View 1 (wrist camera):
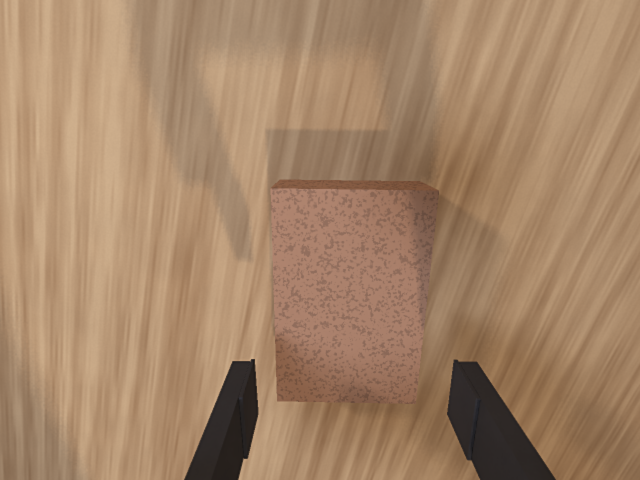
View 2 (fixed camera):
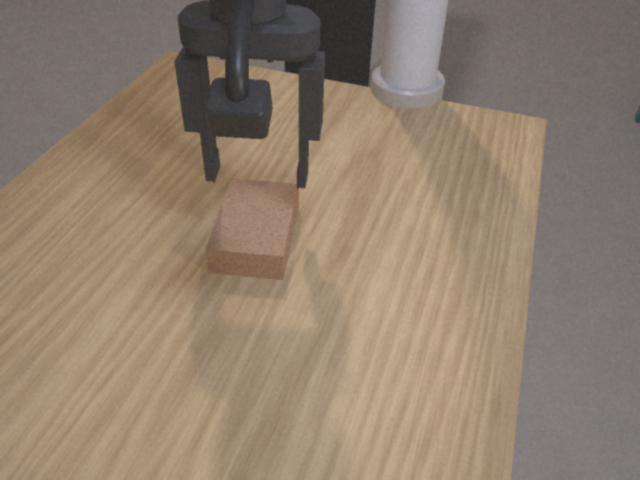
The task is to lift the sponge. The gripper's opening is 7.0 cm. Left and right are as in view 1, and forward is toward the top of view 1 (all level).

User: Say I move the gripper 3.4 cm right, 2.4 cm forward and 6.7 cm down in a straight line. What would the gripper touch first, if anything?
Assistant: The sponge
